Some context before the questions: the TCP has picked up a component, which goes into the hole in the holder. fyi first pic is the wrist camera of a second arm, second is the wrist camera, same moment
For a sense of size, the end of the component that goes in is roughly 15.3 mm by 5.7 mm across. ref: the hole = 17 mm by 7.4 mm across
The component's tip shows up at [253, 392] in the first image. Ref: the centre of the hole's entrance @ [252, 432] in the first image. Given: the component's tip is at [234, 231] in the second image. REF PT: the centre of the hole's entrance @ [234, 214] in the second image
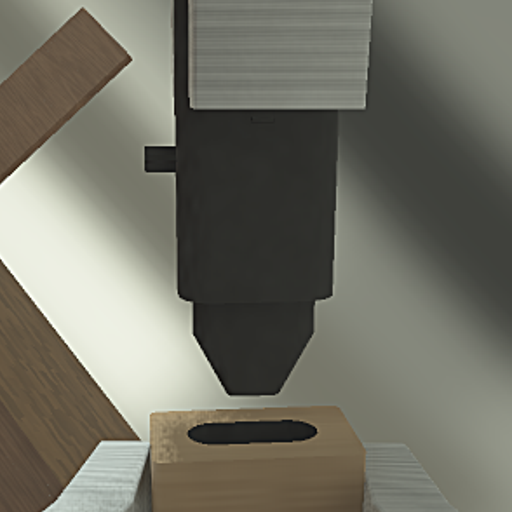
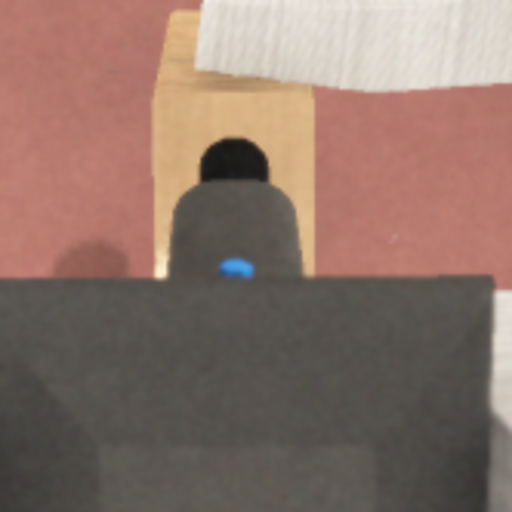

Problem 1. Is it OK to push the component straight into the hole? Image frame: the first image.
Yes. It's lined up and straight, so guide it straight in.
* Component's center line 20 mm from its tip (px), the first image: [254, 238]
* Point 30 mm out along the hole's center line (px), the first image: [254, 201]
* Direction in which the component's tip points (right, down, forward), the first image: [0.00, 0.96, 0.27]
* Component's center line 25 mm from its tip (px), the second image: [235, 325]
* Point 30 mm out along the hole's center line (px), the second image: [235, 323]
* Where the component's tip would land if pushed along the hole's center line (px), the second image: [234, 214]
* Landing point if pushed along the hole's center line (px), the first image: [252, 432]
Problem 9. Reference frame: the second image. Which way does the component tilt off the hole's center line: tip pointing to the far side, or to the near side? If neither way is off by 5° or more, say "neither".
neither
